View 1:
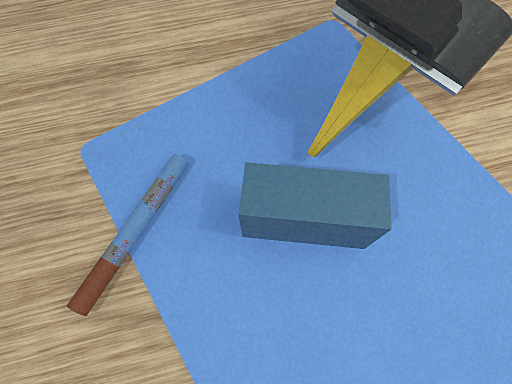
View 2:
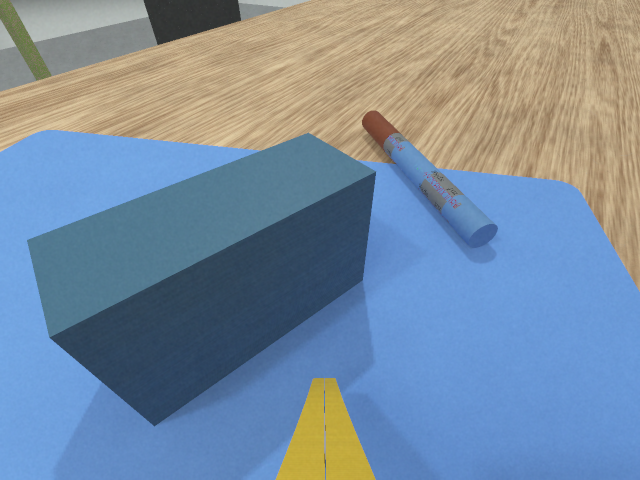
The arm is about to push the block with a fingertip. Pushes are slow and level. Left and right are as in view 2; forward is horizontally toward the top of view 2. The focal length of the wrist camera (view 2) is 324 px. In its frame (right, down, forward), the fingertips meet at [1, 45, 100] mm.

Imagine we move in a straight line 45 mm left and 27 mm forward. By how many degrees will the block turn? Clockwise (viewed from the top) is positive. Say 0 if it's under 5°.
21

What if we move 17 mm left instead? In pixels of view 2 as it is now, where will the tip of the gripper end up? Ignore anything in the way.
[268, 387]

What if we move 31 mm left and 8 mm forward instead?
[229, 363]

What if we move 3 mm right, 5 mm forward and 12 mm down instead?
[333, 386]
